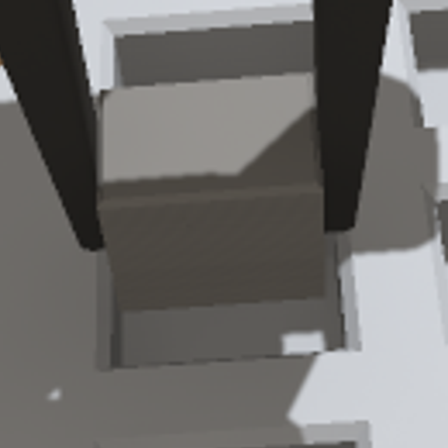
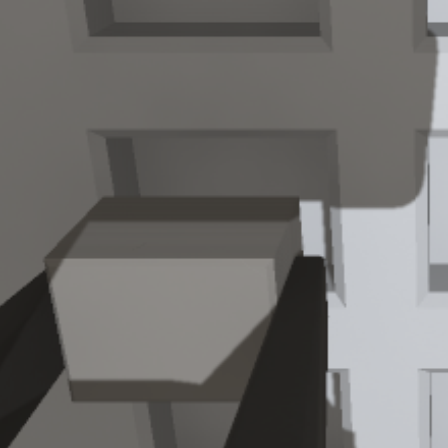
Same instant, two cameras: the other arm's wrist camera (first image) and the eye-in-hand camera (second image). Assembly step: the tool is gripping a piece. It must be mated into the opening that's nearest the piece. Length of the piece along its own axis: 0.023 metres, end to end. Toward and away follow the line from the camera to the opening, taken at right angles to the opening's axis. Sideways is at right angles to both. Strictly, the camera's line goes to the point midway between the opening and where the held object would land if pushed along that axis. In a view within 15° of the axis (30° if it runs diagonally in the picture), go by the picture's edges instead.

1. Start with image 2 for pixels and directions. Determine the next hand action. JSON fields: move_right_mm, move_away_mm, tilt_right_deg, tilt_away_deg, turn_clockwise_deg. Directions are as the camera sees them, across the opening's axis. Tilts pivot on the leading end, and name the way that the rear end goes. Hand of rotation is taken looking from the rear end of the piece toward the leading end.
{"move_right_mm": -1.4, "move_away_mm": -2.0, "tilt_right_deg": 0, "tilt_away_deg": 0, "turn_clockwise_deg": 0}
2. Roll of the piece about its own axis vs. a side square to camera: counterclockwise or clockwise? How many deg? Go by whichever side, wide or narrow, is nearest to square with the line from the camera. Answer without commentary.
counterclockwise, 32 deg
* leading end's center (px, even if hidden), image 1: [221, 250]
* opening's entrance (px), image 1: [224, 277]
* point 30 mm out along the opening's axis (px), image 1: [207, 134]
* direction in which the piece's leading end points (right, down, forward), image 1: [0.07, 0.52, 0.85]
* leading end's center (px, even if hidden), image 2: [210, 260]
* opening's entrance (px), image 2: [221, 222]
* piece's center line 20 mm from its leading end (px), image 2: [173, 324]
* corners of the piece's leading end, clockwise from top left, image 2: [111, 199], [294, 199], [303, 316], [130, 316]
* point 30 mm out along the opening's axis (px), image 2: [169, 311]
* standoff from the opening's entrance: 9.1 mm
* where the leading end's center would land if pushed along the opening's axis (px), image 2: [223, 236]
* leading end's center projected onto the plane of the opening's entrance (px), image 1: [225, 289]
